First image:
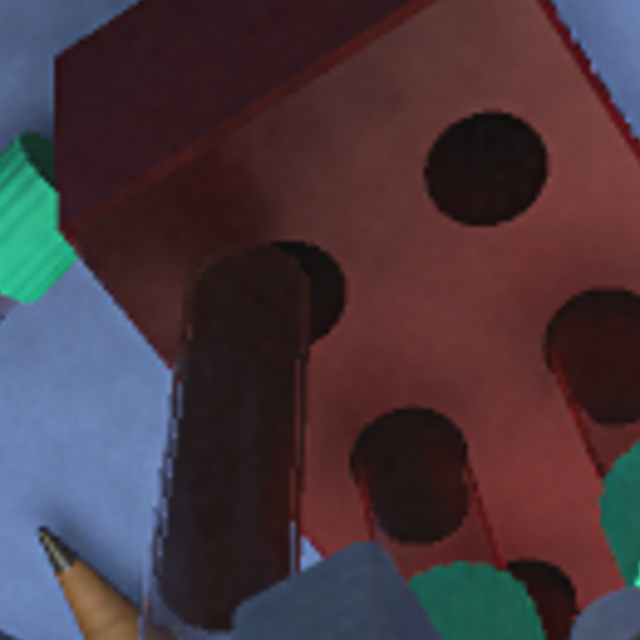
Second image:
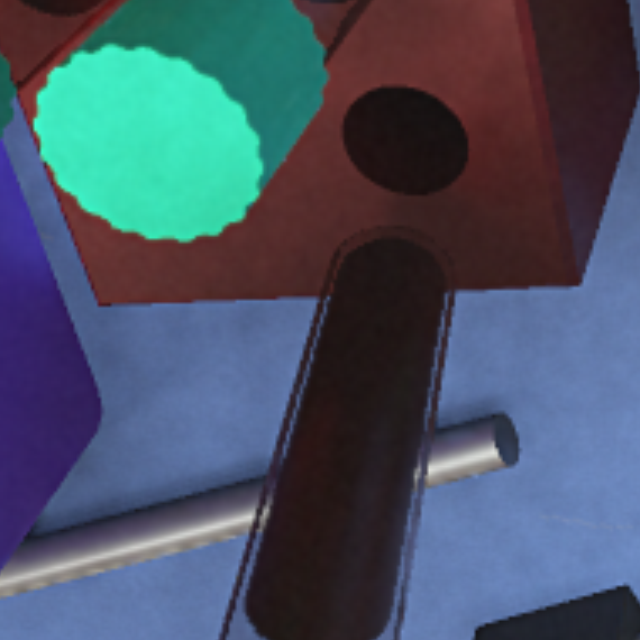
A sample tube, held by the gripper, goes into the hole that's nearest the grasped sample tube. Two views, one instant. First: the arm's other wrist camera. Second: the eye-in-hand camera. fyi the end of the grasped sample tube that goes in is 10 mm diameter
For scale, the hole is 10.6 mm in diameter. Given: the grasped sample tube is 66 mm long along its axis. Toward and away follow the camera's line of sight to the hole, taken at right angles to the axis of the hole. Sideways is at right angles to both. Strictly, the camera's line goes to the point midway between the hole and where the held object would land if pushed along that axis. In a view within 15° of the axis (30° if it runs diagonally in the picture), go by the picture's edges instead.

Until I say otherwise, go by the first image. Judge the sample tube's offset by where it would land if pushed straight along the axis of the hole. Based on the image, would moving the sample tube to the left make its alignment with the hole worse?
Yes
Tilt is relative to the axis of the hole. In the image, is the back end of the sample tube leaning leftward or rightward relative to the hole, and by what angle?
Leftward, 8.2°
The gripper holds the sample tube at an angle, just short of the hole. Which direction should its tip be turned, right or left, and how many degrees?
Left, 8.2 degrees
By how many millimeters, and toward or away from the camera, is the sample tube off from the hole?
6.3 mm toward the camera.
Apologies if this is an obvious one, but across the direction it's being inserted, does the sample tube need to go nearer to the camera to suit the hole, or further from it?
further
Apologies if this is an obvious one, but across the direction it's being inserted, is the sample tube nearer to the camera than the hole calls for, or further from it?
nearer
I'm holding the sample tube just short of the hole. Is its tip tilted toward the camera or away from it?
Toward the camera.
